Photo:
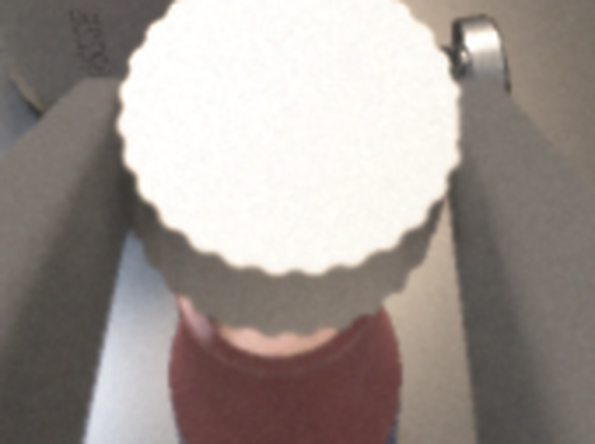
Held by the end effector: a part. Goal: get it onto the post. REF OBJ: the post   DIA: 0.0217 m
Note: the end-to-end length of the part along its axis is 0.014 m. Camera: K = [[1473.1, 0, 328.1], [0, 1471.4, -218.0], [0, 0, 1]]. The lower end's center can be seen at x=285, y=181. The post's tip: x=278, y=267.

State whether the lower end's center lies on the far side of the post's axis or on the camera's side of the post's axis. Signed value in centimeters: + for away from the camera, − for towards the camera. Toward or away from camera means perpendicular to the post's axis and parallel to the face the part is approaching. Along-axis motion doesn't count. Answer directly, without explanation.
-0.06
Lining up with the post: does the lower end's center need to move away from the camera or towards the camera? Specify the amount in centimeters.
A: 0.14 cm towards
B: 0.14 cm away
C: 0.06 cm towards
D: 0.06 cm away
D
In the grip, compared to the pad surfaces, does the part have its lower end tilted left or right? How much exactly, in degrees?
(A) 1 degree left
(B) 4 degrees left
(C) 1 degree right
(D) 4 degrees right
B
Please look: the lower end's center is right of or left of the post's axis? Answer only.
Right
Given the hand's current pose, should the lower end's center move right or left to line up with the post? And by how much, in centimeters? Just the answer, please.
Left, 0.11 cm
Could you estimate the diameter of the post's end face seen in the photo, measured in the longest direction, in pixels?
204 px
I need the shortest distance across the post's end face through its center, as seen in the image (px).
195 px
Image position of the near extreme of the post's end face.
x=284, y=370
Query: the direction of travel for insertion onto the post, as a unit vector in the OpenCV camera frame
[0.00, 0.66, 0.75]
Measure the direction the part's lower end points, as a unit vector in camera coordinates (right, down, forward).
[-0.07, 0.66, 0.75]
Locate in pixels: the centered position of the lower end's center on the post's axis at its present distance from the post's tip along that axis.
x=273, y=175
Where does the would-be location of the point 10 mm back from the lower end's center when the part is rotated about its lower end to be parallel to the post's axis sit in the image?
x=282, y=128
